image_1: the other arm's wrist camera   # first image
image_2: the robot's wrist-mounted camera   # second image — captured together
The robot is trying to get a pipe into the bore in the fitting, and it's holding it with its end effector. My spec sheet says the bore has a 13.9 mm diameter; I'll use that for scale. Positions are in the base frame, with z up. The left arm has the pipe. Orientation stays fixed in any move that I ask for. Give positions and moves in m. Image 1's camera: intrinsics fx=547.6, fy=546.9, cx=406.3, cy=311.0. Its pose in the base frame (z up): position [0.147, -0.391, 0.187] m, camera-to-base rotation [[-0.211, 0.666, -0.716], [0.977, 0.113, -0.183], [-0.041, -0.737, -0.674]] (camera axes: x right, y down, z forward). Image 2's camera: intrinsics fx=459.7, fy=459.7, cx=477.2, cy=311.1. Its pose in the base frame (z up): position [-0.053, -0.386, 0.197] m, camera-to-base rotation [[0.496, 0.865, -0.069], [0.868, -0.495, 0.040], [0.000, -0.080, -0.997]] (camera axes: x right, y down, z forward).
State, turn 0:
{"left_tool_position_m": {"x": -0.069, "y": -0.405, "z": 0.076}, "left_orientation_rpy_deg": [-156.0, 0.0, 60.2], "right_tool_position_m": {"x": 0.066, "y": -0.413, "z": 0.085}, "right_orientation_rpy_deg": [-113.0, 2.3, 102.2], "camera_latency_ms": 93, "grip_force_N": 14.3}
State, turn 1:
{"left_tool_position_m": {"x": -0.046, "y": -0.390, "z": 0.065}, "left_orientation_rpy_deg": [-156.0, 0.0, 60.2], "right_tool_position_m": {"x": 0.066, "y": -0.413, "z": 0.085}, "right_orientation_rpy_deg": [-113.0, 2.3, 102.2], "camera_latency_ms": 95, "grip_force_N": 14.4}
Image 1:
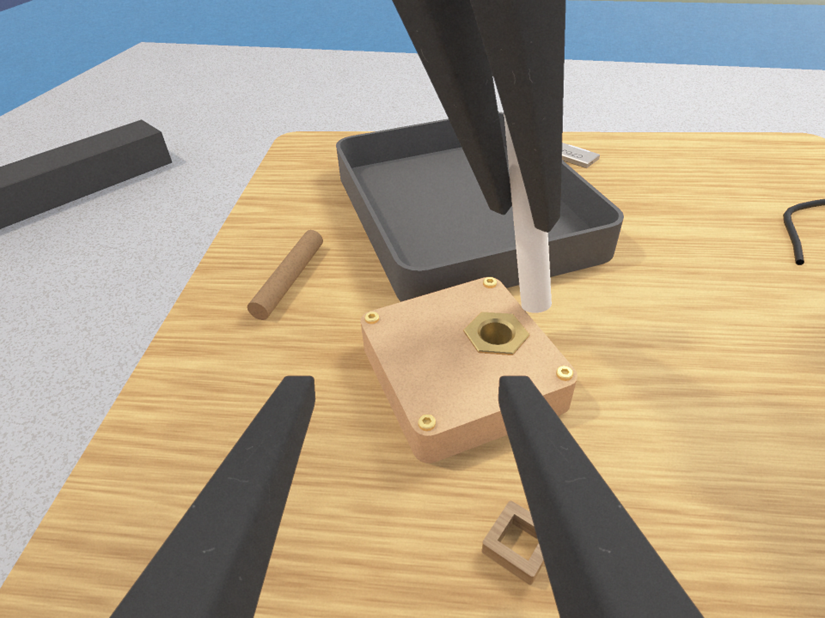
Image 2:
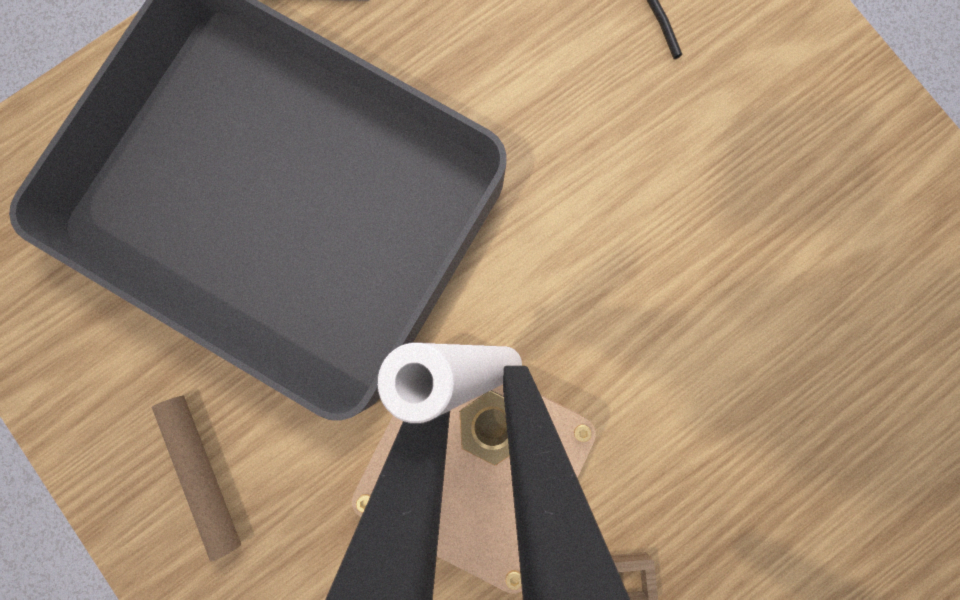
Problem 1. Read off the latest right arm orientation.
[-113.0, 2.3, 102.2]
